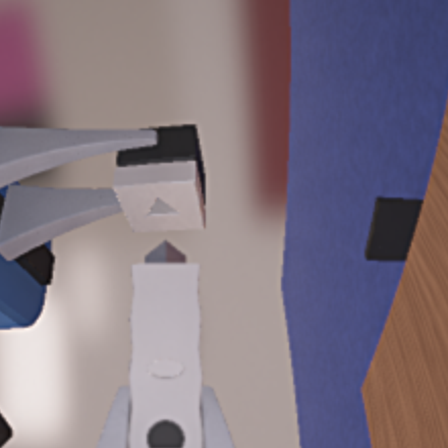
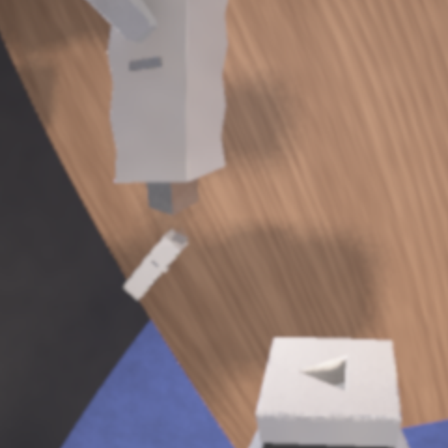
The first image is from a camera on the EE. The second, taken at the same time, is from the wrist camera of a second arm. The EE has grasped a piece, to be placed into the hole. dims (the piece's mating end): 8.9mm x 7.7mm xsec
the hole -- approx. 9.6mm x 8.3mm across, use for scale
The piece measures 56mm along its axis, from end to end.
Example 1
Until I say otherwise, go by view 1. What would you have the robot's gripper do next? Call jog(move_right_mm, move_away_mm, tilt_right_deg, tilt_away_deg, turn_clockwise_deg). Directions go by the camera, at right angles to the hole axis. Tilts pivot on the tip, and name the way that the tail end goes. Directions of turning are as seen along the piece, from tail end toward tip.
jog(-1.5, 28.2, -3, -4, -10)
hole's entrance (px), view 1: [161, 209]
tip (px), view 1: [165, 250]
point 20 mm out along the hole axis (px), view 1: [158, 269]
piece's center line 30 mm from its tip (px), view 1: [165, 392]
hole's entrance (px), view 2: [330, 372]
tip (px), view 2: [173, 208]
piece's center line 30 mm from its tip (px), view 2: [169, 36]
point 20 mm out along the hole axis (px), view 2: [331, 273]
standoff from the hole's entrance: 30 mm
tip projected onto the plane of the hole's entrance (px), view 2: [199, 347]
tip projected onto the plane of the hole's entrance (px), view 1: [170, 145]
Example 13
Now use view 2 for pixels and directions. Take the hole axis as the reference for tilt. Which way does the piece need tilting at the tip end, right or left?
Right
